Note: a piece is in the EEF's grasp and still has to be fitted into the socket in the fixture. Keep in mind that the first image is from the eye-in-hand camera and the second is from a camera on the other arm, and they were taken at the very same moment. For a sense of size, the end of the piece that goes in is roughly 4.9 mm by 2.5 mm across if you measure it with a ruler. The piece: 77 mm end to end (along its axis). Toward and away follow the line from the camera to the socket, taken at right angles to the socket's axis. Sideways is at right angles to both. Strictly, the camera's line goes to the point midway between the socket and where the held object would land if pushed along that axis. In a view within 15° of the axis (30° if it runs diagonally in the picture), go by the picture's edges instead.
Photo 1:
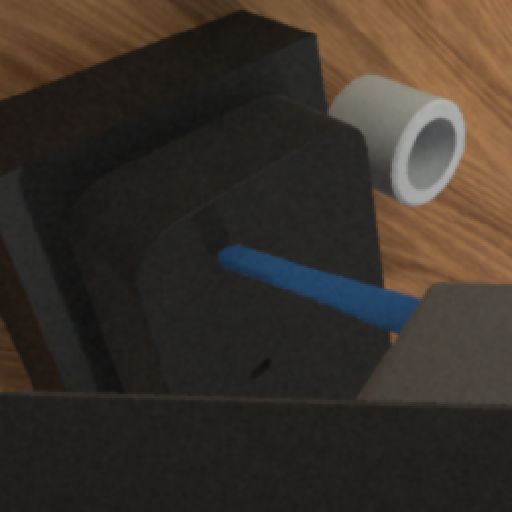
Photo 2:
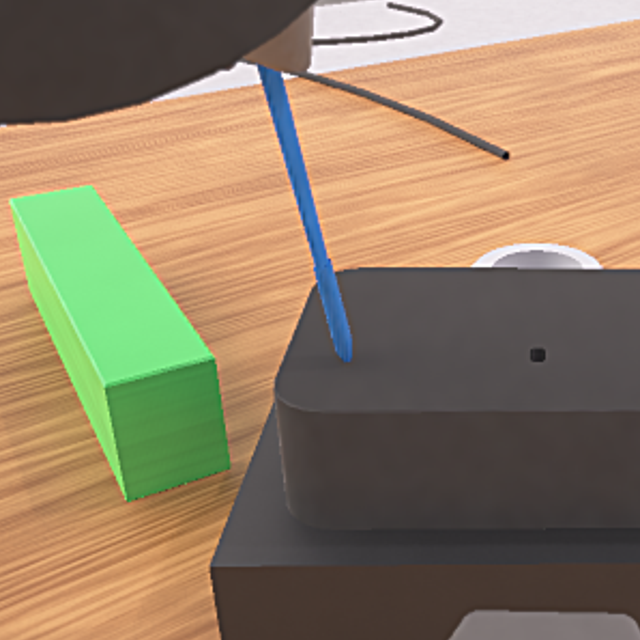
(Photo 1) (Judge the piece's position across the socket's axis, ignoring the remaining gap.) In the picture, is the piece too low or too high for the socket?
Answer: It's too high in the picture.
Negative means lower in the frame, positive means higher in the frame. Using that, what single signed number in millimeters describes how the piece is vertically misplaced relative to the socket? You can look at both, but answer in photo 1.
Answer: +12 mm
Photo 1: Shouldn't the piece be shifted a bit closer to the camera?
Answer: No
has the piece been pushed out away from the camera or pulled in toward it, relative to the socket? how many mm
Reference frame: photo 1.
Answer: pulled in toward the camera, 31 mm
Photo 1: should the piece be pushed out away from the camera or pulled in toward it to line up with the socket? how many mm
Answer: pushed out away from the camera, 31 mm
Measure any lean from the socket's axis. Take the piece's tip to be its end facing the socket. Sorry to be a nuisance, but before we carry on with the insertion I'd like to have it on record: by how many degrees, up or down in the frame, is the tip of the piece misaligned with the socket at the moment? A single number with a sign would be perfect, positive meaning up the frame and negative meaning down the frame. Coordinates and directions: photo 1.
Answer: -8°
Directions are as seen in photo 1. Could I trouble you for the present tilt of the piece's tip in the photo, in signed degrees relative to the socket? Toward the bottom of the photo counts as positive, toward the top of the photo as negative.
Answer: +8°
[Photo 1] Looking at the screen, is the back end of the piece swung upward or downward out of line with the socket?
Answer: upward
